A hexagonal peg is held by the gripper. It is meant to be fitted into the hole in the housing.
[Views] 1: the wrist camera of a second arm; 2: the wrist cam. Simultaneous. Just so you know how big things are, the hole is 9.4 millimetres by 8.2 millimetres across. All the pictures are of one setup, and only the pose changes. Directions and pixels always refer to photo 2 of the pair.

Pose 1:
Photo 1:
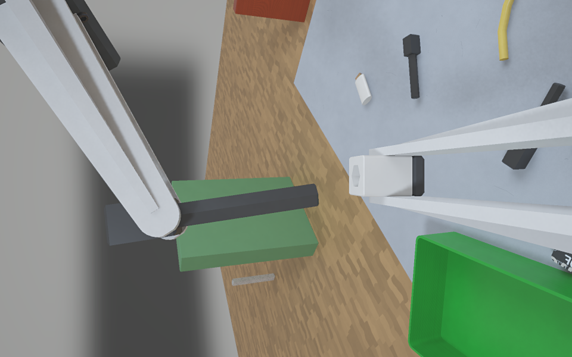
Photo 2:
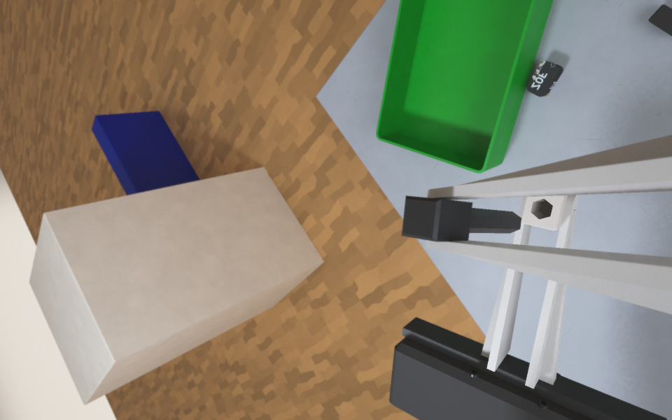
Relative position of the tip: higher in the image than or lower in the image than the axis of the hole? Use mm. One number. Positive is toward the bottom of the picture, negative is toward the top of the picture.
+5
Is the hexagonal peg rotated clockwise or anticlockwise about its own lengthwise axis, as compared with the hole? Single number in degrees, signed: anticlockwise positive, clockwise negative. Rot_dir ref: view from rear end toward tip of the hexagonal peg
+7
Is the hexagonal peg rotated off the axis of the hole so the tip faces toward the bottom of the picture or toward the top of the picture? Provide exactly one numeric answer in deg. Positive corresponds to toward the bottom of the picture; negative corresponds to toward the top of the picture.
+4
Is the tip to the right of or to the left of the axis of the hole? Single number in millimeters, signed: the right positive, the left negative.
-8
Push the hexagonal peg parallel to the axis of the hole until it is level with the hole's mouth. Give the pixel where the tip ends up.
(522, 220)

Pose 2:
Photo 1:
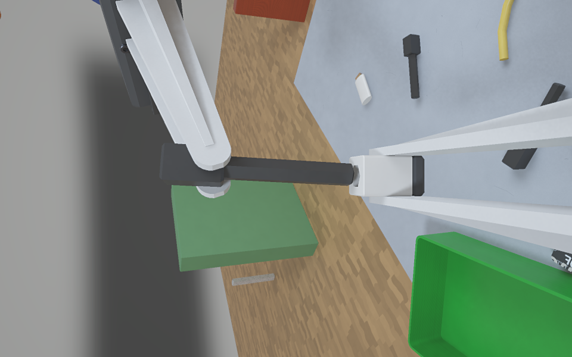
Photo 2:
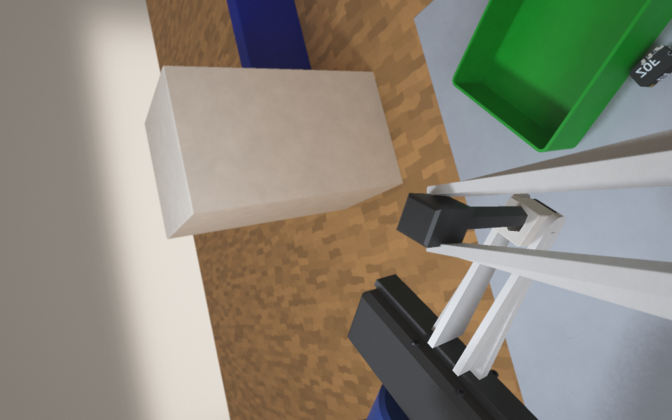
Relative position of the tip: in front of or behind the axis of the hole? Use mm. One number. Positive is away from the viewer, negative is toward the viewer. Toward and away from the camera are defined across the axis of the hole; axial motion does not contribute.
-2
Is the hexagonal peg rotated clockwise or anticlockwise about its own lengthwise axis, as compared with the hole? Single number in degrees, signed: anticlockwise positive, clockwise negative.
+9
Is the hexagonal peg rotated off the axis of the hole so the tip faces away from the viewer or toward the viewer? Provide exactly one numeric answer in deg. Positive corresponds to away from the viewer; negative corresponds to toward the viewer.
+2
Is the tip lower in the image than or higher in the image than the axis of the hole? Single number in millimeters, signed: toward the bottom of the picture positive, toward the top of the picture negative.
-2
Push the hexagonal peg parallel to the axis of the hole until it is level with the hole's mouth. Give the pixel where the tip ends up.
(518, 216)

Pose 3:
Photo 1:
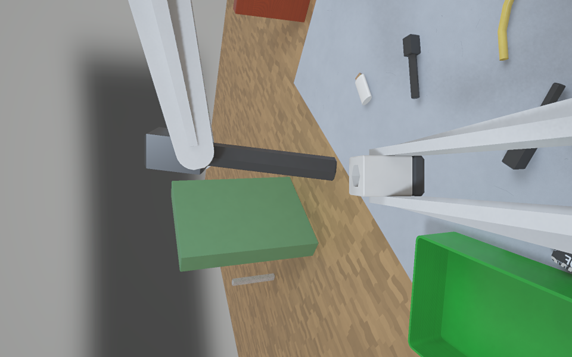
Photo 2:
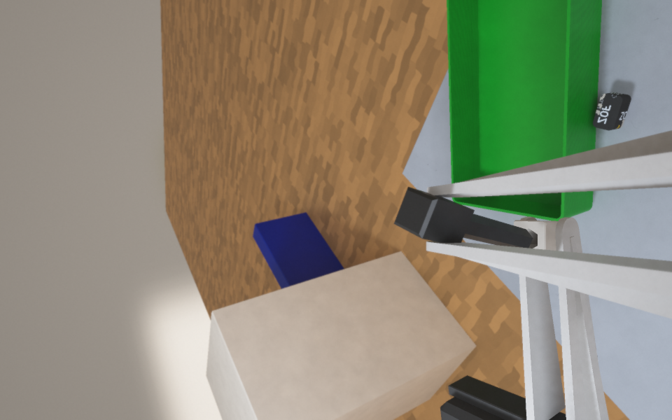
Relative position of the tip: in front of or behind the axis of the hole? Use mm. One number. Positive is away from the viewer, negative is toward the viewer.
-3
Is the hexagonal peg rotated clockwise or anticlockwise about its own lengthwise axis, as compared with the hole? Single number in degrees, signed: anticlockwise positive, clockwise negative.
-19
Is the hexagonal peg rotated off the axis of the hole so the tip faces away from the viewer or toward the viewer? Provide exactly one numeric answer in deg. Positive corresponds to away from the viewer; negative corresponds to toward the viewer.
+8
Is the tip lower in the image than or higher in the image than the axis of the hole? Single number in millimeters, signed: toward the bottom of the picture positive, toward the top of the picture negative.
0
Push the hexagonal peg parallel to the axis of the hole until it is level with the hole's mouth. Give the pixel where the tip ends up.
(534, 239)

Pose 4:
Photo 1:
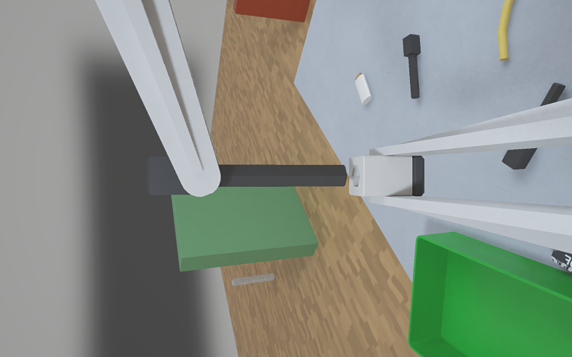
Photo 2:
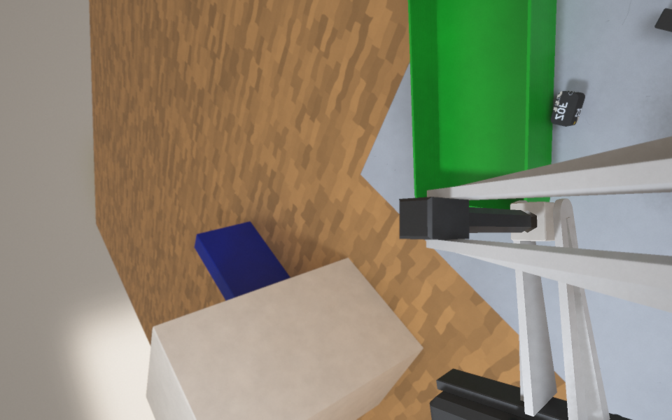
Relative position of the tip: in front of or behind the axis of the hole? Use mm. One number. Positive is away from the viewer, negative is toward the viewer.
0
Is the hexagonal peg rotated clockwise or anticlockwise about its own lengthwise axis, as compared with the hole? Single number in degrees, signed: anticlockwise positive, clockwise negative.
0
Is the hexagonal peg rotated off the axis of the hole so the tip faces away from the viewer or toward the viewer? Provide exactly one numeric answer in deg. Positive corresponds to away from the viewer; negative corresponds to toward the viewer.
0
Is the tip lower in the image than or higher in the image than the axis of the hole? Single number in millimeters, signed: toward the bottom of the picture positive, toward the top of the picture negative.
0
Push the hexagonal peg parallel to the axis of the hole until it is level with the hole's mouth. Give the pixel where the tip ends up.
(527, 221)

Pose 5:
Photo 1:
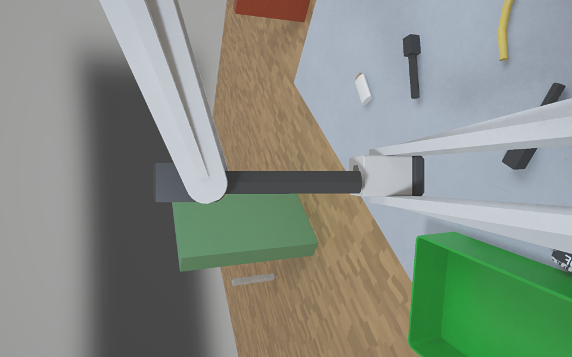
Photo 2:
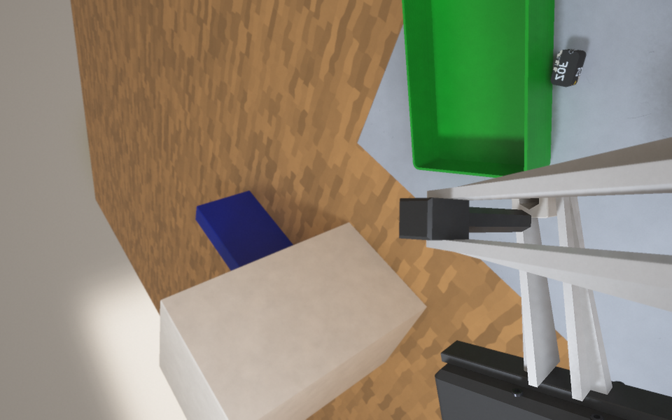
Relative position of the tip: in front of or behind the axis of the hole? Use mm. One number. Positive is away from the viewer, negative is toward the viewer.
+3
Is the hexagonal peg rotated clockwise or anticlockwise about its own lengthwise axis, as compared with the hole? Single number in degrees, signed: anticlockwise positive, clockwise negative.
0
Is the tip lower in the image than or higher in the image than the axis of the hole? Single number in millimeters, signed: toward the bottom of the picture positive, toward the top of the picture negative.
+9
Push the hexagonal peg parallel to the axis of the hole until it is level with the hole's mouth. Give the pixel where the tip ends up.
(524, 220)

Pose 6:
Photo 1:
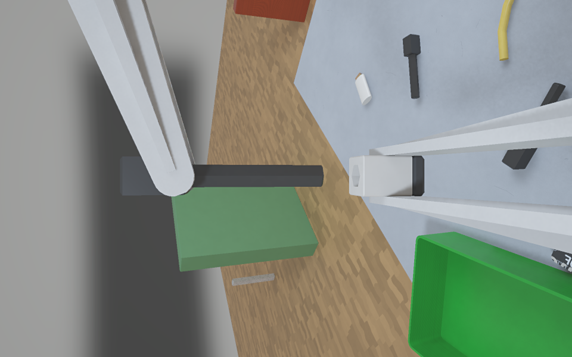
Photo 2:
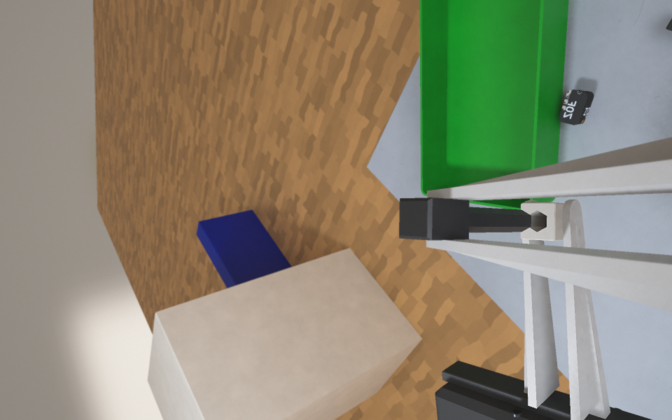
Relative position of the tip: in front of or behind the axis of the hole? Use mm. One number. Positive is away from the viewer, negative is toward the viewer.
0
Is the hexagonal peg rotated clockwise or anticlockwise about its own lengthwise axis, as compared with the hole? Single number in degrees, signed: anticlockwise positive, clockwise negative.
0
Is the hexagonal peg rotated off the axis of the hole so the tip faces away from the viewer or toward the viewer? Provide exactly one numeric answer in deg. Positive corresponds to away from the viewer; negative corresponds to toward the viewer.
0
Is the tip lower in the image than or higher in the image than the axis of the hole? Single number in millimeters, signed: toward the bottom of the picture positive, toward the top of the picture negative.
0
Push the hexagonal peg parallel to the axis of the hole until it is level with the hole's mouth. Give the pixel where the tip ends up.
(537, 221)
